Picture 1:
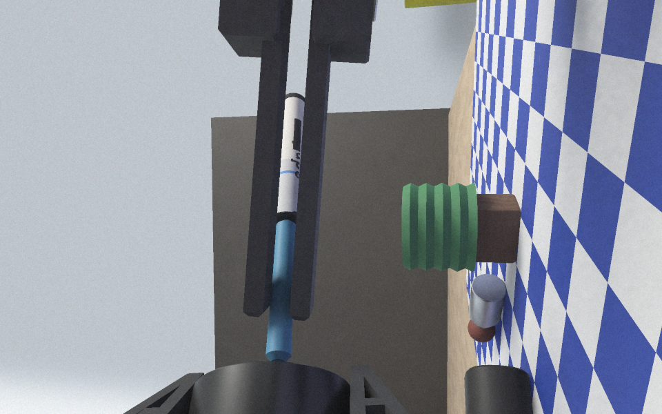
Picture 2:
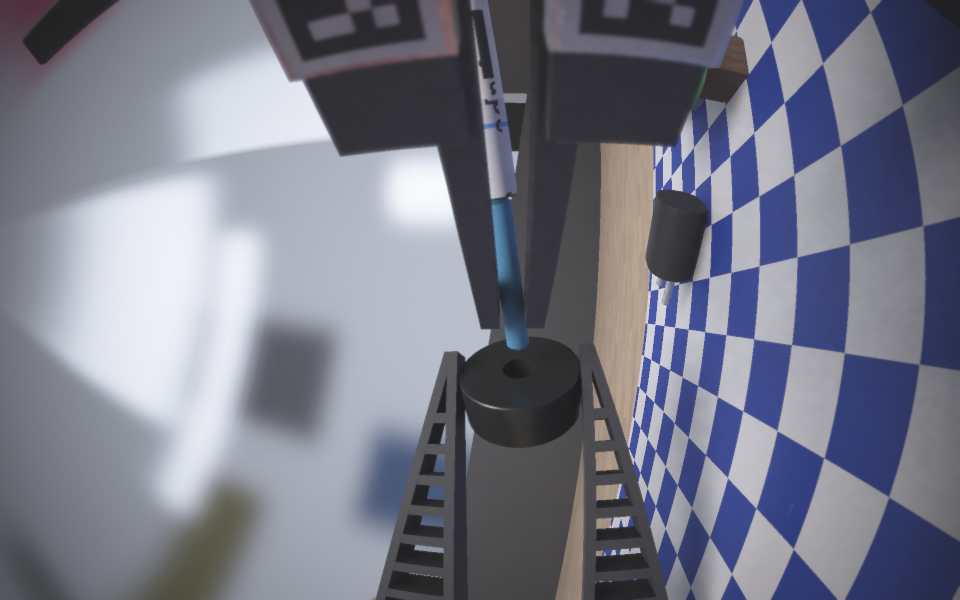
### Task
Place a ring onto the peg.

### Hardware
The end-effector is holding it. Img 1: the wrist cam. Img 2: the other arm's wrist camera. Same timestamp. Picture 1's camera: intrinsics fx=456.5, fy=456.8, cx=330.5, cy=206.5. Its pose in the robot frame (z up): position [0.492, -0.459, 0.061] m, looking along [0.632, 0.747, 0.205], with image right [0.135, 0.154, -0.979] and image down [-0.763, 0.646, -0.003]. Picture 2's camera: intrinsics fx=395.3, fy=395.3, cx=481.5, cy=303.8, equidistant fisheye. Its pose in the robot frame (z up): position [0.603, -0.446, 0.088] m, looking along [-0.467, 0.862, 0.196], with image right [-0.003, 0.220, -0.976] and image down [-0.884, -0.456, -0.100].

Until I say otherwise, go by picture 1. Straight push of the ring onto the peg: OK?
Yes. It's lined up and straight, so guide it straight on.
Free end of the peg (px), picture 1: [278, 361]
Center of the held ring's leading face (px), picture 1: [273, 392]
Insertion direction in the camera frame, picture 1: [-0.02, -0.75, 0.66]
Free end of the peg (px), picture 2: [518, 347]
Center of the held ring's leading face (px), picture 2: [519, 368]
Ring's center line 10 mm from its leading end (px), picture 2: [522, 392]
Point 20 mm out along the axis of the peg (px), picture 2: [524, 397]
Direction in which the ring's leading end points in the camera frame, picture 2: [-0.15, -0.89, -0.43]
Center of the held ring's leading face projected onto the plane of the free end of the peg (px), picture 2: [516, 347]
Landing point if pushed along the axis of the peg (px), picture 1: [275, 361]
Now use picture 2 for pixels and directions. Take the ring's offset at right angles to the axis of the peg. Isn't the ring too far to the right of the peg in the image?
No
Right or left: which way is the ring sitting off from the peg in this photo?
left
